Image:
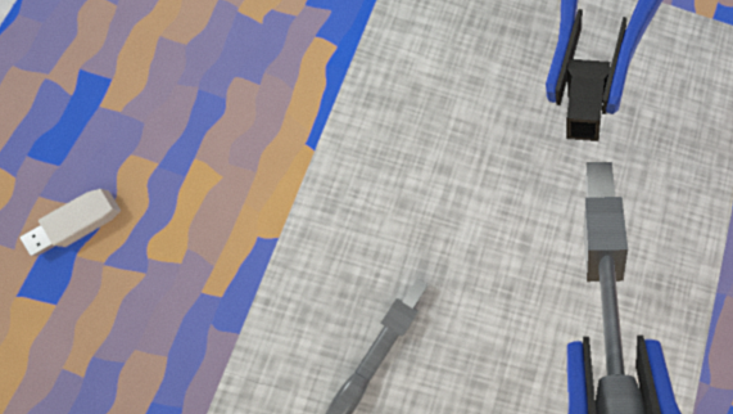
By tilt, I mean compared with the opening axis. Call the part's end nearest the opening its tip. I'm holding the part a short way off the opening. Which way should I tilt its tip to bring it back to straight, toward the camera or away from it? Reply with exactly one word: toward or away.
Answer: toward
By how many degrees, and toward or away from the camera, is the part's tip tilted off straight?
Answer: 7 degrees, away from the camera.
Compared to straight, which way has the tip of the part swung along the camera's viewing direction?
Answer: Away from the camera
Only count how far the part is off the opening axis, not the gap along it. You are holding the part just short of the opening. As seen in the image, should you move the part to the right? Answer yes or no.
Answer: No
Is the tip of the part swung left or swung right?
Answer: It's swung left.
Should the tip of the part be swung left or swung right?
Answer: It should be swung right.
